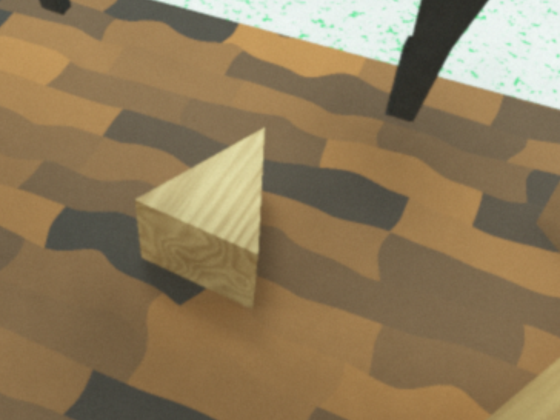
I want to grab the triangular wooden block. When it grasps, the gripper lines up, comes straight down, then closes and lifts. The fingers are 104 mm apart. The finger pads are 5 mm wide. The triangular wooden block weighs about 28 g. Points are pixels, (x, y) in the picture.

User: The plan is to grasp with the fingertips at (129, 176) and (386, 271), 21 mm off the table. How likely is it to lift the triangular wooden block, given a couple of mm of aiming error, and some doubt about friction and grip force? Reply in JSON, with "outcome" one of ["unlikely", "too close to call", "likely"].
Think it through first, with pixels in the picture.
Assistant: Way in: clear.
The fingers overlap it by 15 mm from their tips.
Width at the pads: 29 mm
Once gripped, the pads press on it about 25° from head-on.
Weight: about 28 g
Center of mass: (218, 221), 3 mm horizontally from the middle of where it's gripped
The pads can hold that.
Answer: {"outcome": "likely"}
